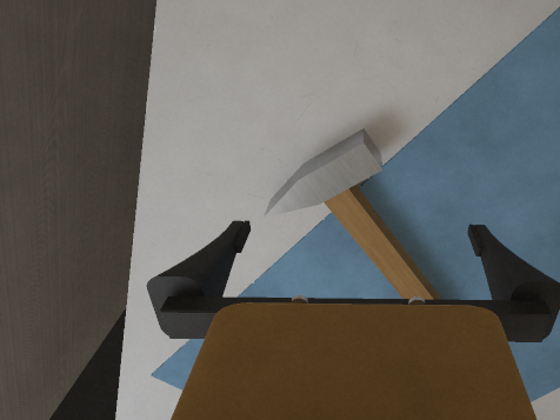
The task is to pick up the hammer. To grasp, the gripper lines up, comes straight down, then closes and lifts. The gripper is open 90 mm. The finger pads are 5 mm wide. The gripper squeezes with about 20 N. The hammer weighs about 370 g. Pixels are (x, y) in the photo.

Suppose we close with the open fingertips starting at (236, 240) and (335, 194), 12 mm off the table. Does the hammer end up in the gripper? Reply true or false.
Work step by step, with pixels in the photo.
Way in: a finger hits the hammer at (337, 200).
Answer: false
